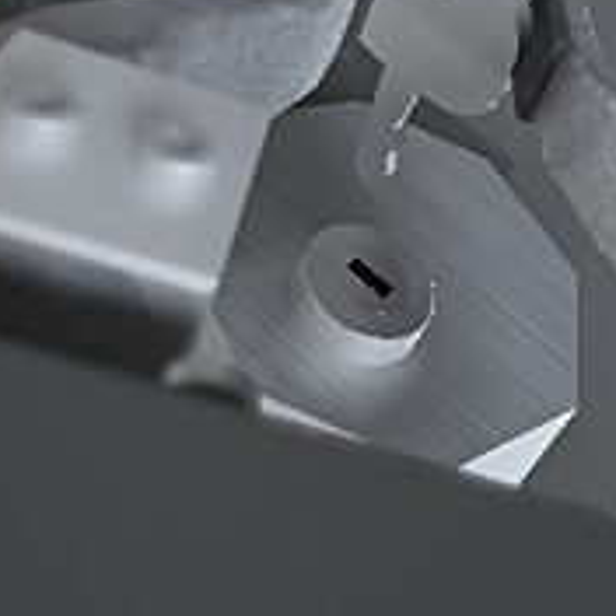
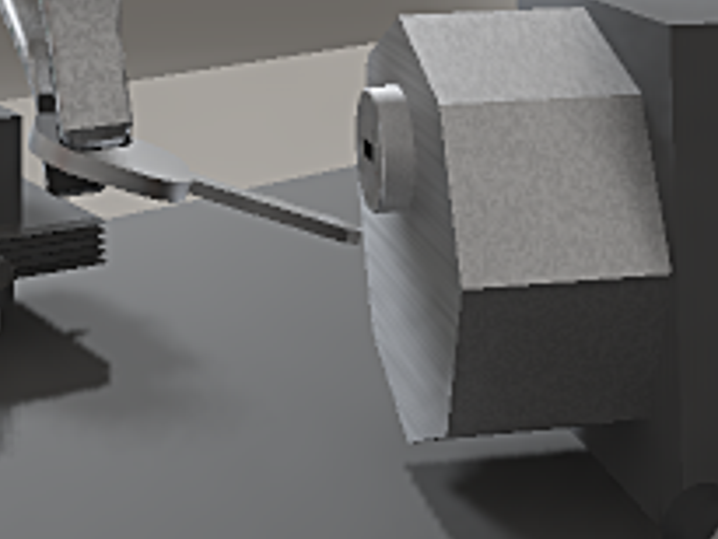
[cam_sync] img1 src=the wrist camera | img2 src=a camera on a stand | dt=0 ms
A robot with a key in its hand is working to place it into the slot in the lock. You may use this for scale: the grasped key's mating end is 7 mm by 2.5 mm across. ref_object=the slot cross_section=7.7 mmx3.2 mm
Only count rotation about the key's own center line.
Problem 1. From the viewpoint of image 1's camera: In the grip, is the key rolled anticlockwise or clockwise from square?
Clockwise
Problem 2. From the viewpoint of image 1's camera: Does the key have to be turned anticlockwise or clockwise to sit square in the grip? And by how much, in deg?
Anticlockwise, 29.0°
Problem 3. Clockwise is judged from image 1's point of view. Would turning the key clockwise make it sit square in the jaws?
No
